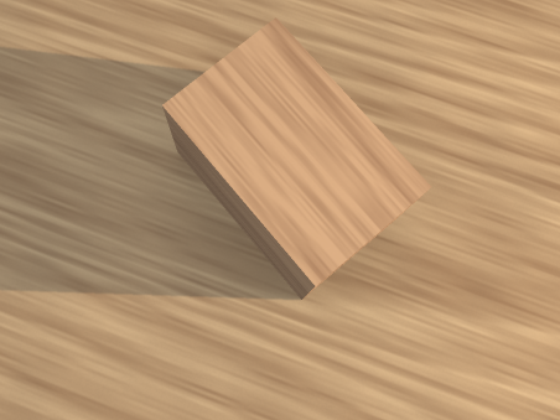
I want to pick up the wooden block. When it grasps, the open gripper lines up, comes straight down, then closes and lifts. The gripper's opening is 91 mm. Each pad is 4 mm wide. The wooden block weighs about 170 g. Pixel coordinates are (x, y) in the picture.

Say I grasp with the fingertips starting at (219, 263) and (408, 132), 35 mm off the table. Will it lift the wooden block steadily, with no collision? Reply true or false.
true
